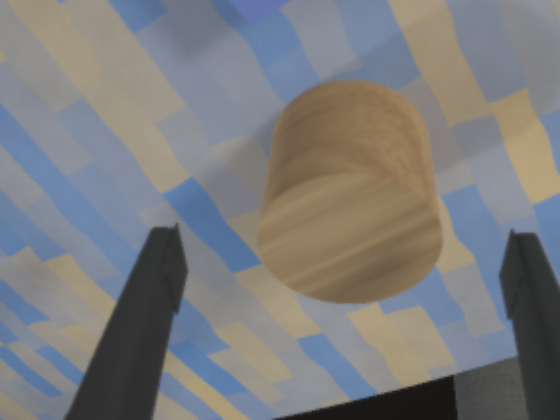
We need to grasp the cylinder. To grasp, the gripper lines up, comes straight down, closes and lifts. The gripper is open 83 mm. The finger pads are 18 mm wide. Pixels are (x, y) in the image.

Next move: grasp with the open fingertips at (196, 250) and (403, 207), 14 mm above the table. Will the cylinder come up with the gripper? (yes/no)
no
